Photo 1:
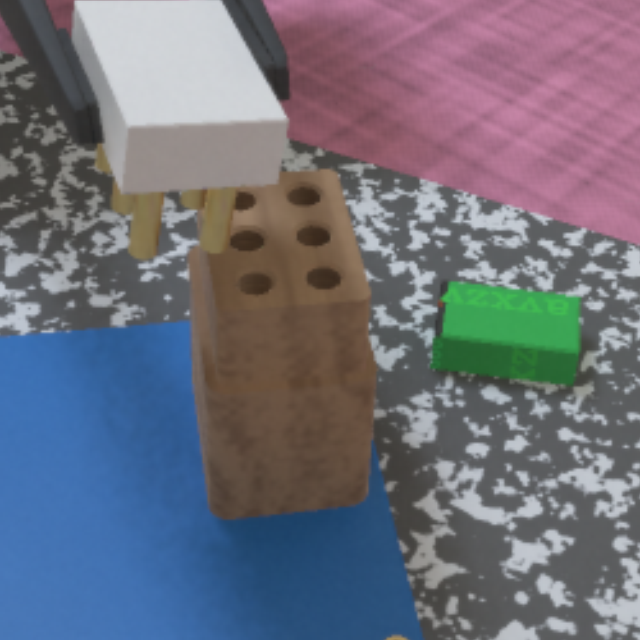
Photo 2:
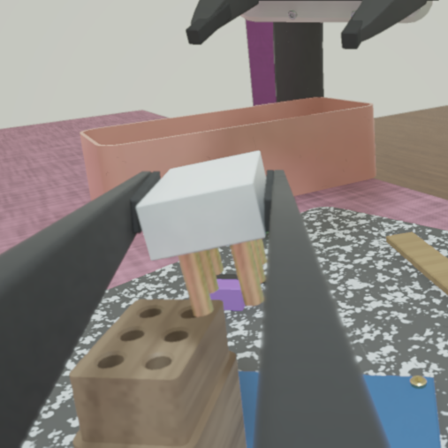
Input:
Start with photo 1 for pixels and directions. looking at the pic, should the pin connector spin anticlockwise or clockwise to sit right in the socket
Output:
clockwise

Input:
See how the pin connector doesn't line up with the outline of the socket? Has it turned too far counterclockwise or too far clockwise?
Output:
counterclockwise

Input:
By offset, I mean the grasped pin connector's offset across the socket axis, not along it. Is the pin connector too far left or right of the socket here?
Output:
left

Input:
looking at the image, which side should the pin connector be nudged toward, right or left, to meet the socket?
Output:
right

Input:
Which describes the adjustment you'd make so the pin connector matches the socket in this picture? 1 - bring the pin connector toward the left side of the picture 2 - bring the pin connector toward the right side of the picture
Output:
2

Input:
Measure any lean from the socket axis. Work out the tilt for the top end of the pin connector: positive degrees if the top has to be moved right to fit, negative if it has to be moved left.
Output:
-8°

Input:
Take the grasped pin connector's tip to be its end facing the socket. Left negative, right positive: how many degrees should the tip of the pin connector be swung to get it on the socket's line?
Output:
8°

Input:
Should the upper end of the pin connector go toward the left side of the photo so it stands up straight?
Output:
Yes

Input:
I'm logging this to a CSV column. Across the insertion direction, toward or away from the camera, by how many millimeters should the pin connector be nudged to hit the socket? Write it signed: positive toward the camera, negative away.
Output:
-6

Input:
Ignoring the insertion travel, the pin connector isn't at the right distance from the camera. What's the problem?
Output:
It's too close to the camera.

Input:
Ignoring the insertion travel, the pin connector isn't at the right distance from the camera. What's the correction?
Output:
Move it farther from the camera.
